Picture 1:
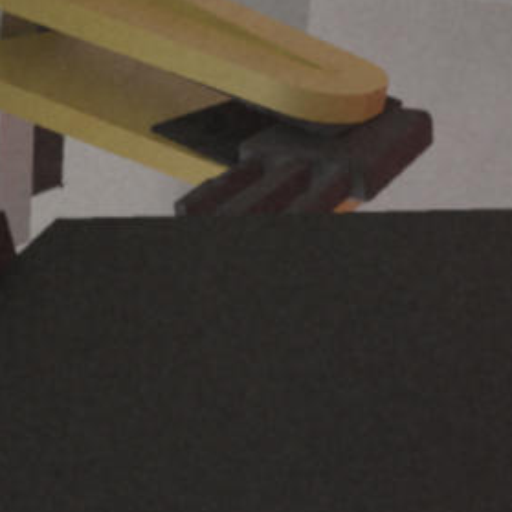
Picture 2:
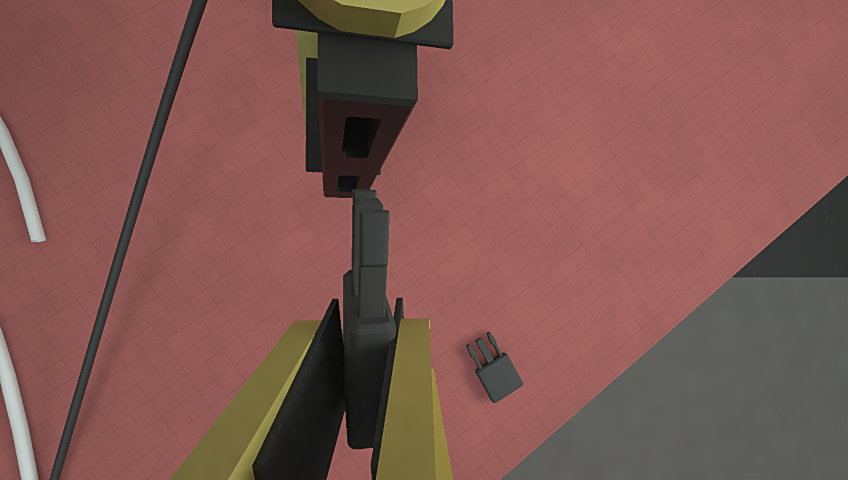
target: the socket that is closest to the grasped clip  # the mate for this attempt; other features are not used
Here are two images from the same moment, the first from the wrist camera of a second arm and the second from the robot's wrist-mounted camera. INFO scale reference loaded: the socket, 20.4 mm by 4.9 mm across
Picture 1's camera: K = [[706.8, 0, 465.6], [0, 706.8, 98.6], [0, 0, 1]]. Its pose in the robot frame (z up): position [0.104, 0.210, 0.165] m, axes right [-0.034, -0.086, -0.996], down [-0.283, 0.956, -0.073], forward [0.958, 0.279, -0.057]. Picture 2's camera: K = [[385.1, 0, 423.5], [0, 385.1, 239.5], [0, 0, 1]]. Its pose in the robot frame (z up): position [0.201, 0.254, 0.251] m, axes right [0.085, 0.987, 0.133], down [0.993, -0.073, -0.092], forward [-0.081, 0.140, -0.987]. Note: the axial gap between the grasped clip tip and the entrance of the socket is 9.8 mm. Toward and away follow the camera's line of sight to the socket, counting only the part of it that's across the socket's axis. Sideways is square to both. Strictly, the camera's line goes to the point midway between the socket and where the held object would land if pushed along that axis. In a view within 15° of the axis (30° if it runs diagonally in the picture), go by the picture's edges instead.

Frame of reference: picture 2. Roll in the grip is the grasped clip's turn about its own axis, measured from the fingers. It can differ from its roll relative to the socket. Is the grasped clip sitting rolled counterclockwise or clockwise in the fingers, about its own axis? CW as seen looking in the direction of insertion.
clockwise

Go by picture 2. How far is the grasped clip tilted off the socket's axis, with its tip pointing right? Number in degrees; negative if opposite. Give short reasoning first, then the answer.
Tip at (368, 199)
30 mm back along its center line: (364, 359)
If it were straight, that would be at (370, 389)
The difference has a component of 5.0 px left
At about 5.93 px/mm, that's 5.0 / 5.93 = 0.8 mm
Its back end leans asin(0.8 / 30) = 2° that way, so its tip points right
Final answer: 2

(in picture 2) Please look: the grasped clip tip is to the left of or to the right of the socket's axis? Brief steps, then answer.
Tip at (368, 199), socket at (358, 140)
Gap along the axis ≈ 9.8 mm
Pushed straight in, it lands at (368, 140)
Its miss has a component of 10.1 px right
Scale that way ≈ 6.18 px/mm
Offset = 10.1 / 6.18 = 1.6 mm
Final answer: right

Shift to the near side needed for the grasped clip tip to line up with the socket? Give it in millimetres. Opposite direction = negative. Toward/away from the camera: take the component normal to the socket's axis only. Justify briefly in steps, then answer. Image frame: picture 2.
Picture 2: tip at (368, 199), socket at (358, 140)
Picture 1: tip at (228, 226), socket at (206, 258)
Let g be the gap along the axis, d the offset away from picture 2's camera, and s the offset to the right in picture 2
s ≈ 1.6 mm
In picture 2 it looks 9.1 mm out along the axis: 0.95 g + 0.31 d = 9.1
In picture 1 it looks 0.3 mm across the axis (right is positive): 0.87 d + 0.49 s = 0.3
Solving: g = 9.8 mm, d = -0.6 mm
Final answer: -0.6

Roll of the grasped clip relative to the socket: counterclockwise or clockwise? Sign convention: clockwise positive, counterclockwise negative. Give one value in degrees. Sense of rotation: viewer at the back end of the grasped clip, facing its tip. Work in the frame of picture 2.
0

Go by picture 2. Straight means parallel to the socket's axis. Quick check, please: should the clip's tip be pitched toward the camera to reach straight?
No
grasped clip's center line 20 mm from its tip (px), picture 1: (313, 164)
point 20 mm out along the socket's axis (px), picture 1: (254, 180)
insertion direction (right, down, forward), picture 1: [0.00, 0.34, -0.94]
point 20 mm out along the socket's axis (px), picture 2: (359, 262)
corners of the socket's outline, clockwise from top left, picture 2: (345, 116), (381, 118), (367, 158), (341, 157)
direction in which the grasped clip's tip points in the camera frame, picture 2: [0.07, -0.95, -0.30]
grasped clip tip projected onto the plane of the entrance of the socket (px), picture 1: (202, 269)
